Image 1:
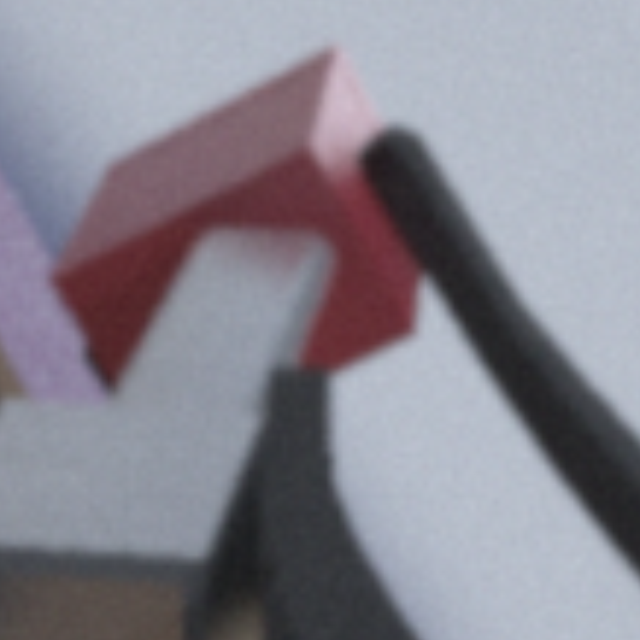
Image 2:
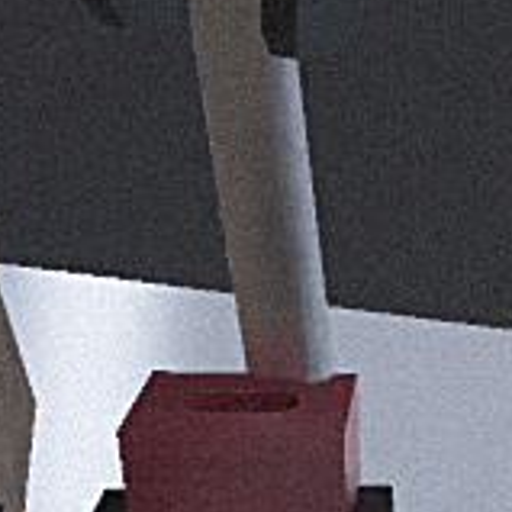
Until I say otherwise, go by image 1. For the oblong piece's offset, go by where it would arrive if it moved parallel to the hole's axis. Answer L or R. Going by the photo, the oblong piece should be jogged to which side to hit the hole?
L
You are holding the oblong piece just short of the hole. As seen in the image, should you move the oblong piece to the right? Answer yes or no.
No
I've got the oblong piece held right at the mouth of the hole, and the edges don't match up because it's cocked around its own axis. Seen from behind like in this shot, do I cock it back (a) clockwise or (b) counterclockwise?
b
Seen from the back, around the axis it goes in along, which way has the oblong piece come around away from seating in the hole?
Clockwise
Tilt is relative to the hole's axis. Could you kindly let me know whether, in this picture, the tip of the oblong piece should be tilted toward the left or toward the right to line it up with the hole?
The tip should be tilted toward the left.
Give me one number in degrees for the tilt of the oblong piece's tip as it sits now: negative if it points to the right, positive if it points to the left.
-3.5°
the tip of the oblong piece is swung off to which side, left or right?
right
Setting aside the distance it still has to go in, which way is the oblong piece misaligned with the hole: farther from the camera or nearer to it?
Nearer
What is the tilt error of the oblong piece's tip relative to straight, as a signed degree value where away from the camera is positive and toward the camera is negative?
-3.3°
